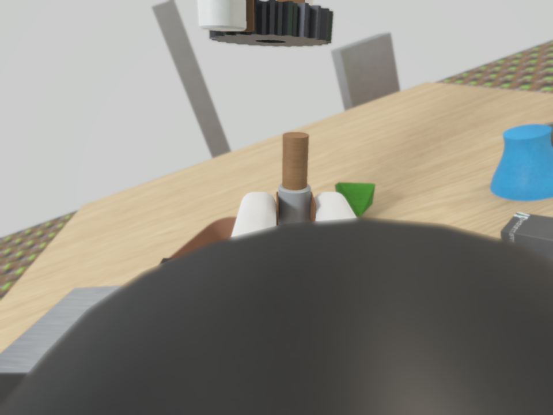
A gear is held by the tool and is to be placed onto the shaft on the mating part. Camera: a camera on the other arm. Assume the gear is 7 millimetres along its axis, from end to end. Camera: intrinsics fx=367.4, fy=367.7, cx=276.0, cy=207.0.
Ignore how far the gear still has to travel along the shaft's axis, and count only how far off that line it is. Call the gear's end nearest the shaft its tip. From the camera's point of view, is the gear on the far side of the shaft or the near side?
The far side

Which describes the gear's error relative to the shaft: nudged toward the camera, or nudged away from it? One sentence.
It's nudged away from the camera.

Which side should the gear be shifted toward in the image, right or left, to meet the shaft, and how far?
Right, 7.7 mm

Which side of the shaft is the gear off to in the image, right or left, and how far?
Left, 7.7 mm

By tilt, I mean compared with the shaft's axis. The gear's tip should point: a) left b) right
b

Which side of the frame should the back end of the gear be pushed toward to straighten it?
Left

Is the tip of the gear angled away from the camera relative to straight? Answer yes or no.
no

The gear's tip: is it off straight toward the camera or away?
Toward, by 5.4°.

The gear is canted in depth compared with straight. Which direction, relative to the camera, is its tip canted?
Toward the camera
